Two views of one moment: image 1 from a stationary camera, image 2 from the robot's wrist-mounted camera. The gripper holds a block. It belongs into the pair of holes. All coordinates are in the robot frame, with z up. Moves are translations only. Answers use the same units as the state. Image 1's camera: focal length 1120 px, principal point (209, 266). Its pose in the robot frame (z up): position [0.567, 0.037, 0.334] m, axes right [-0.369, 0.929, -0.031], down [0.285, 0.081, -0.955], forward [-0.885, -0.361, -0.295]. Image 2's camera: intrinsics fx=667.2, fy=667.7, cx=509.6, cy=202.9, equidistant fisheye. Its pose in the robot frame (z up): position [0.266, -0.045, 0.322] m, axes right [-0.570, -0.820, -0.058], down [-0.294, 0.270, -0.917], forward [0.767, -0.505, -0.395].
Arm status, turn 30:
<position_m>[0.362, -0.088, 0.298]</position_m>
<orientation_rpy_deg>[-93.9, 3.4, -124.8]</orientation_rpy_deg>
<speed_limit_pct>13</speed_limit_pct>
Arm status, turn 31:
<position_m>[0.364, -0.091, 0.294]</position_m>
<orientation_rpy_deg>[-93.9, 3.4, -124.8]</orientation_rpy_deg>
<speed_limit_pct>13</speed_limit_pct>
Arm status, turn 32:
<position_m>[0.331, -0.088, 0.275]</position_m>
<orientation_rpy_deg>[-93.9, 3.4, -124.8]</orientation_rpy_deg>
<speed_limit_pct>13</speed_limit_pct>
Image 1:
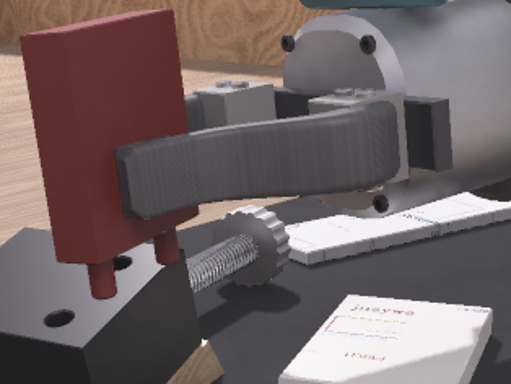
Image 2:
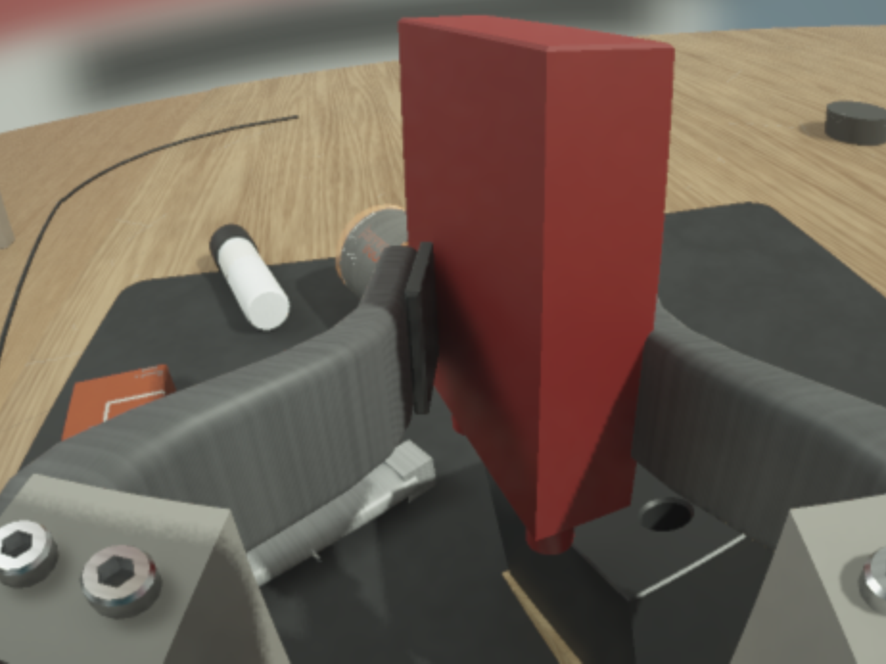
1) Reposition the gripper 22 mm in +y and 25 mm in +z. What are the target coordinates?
[0.331, -0.066, 0.300]
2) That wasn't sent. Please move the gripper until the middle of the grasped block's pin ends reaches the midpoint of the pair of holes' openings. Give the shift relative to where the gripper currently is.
[-0.005, -0.017, -0.006]
